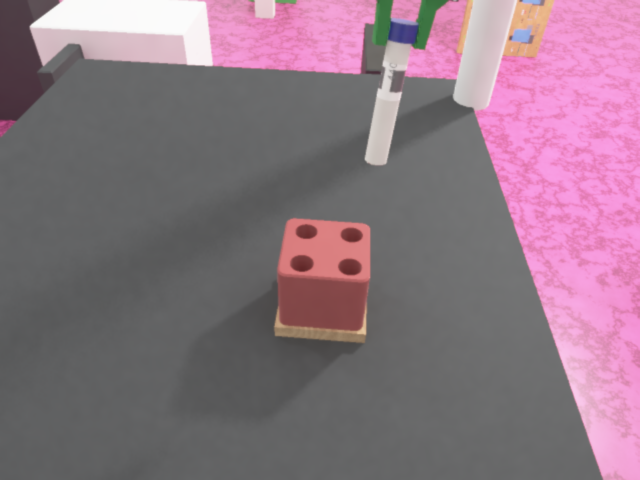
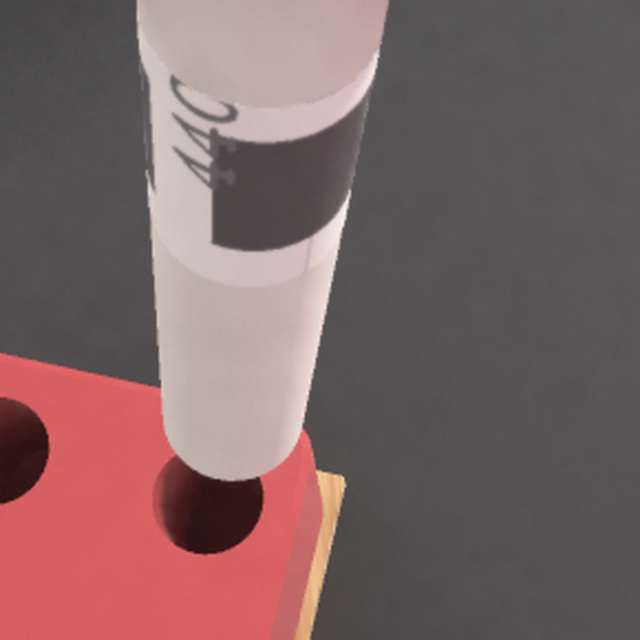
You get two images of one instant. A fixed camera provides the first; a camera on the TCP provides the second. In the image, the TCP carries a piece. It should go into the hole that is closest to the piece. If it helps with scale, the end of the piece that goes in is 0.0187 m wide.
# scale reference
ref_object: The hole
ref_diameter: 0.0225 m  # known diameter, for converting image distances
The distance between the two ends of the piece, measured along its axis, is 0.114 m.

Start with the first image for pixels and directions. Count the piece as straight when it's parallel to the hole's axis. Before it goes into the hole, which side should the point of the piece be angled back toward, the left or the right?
It should be angled back toward the right.
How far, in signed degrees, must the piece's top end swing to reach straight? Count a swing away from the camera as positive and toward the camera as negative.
-10.1°
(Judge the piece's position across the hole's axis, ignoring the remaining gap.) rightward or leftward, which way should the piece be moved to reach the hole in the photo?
leftward
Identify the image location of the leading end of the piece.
(375,161)
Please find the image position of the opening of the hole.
(351,234)
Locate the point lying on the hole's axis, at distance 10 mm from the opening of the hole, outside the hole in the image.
(352,227)
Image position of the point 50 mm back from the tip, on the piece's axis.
(386,105)
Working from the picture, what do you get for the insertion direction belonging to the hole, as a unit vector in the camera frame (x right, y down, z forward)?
[-0.03, 0.74, 0.67]
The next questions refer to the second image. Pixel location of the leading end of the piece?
(233,417)
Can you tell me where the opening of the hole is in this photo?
(207,498)
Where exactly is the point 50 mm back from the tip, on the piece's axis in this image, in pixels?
(245,234)
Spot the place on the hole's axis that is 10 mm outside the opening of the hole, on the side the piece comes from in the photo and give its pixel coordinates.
(201,489)
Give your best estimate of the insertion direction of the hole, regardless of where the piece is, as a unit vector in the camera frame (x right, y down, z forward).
[0.01, 0.25, 0.97]
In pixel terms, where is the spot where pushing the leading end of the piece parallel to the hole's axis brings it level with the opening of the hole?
(276,517)
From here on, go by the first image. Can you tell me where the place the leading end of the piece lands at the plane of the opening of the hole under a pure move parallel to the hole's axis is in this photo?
(366,236)
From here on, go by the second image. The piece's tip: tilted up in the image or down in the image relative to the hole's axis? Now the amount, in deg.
Down, 8.5 deg
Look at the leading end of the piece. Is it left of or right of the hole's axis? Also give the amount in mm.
Right, 13.9 mm
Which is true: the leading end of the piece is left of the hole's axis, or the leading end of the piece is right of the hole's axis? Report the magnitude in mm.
Right, 13.9 mm
